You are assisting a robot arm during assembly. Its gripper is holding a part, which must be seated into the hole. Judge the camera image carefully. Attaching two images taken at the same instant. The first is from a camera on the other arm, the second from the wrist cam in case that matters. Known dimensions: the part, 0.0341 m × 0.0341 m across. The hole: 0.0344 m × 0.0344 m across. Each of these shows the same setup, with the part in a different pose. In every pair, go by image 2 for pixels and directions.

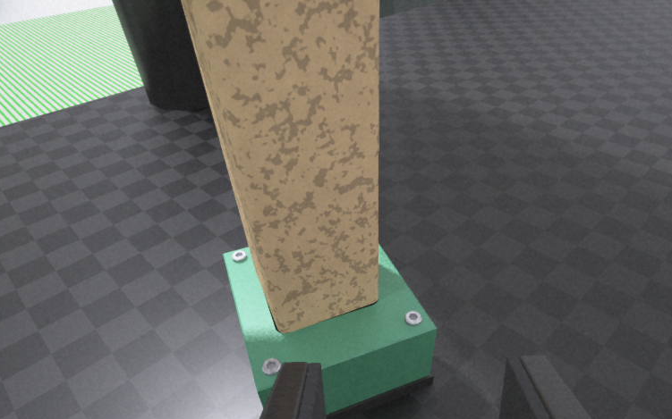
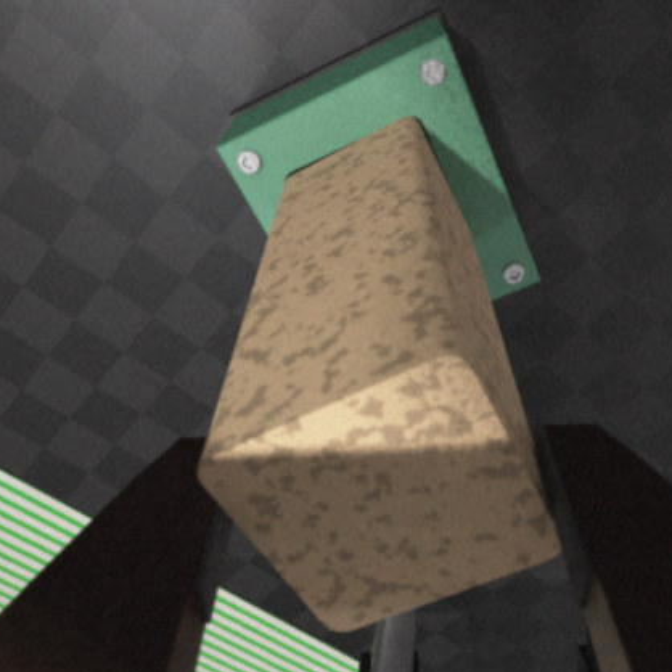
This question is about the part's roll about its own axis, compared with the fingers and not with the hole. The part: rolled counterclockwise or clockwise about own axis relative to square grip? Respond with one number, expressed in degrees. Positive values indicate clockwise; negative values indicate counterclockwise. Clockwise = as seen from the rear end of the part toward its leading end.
-25
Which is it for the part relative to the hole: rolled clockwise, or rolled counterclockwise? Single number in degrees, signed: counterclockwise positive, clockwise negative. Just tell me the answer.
2
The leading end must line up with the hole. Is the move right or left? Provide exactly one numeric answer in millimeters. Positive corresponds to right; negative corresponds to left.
0.0
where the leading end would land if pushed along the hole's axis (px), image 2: [380, 212]
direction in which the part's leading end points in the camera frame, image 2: [-0.03, -0.55, 0.83]

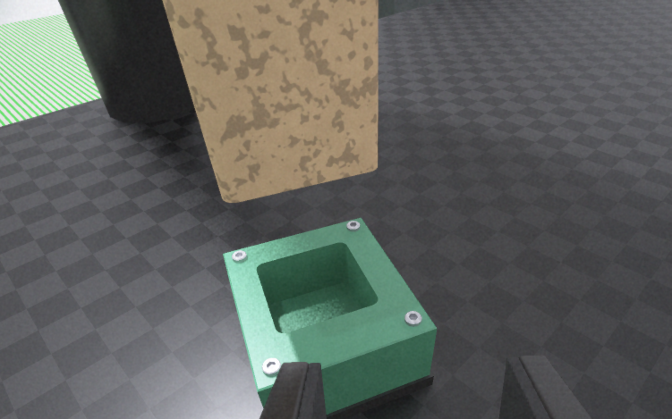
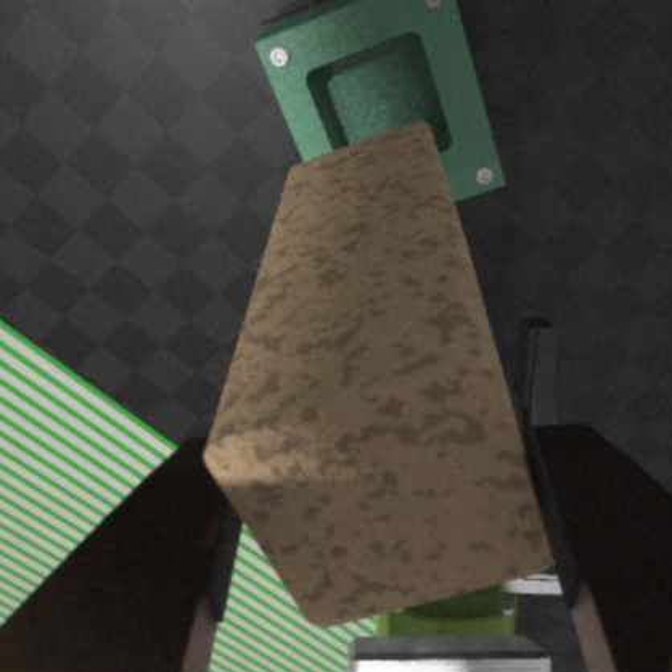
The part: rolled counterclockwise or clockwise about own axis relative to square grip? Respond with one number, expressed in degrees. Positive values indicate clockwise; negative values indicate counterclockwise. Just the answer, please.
-18
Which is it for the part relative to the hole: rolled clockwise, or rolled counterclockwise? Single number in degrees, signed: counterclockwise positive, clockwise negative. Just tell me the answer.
0
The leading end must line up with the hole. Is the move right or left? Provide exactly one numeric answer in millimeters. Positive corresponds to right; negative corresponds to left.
0.8
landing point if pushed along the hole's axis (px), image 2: [378, 147]
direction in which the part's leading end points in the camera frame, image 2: [-0.03, -0.55, 0.83]
